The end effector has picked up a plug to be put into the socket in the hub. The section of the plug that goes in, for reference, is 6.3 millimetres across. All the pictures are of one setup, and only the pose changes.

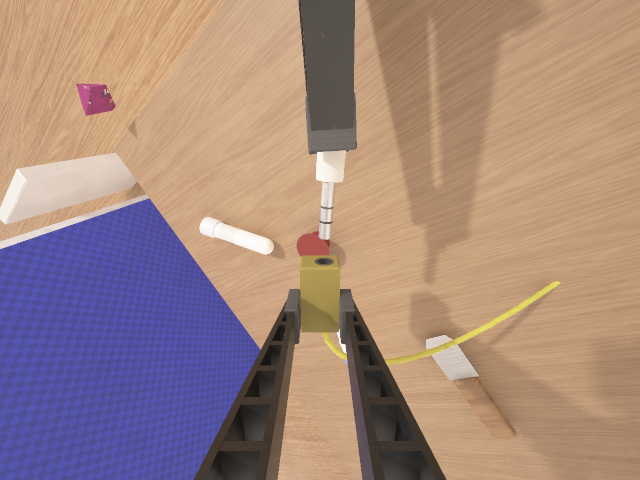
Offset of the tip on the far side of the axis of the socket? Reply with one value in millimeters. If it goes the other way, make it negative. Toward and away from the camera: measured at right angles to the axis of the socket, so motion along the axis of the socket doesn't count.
5.0
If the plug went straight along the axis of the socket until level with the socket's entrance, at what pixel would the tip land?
[324, 257]
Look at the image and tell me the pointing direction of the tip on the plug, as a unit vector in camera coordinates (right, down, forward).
[-0.07, 0.91, 0.40]

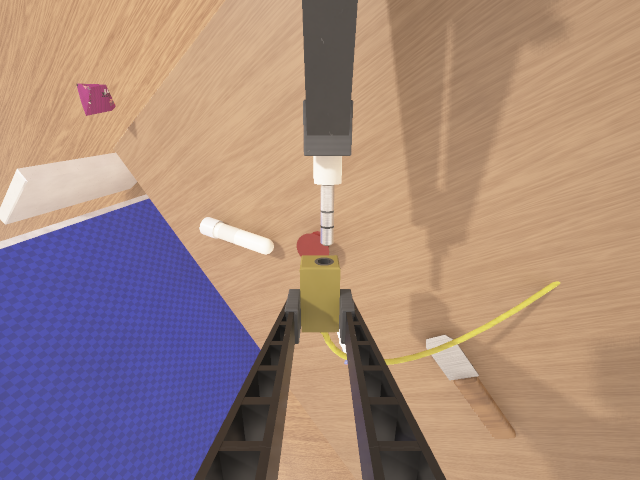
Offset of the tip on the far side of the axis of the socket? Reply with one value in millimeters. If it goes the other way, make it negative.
0.0
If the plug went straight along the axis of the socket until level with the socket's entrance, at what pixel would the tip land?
[326, 261]
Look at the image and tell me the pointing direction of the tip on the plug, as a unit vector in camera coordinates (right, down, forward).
[0.00, 0.94, 0.33]
